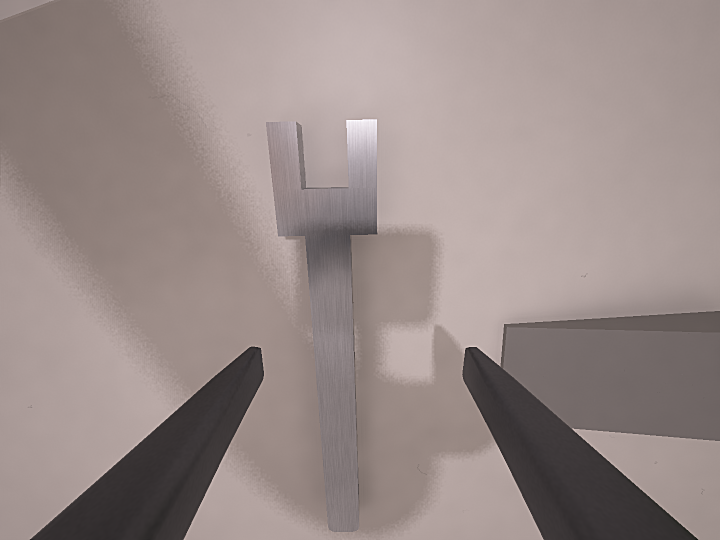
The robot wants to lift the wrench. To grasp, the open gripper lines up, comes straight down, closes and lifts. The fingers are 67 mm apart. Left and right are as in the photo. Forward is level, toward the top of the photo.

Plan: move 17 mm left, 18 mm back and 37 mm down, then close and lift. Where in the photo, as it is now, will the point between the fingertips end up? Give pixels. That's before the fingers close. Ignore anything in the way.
(325, 346)

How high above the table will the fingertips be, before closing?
8 mm

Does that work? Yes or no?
Yes

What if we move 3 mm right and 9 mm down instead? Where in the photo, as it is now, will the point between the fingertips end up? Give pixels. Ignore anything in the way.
(371, 346)

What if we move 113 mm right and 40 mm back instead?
(665, 455)
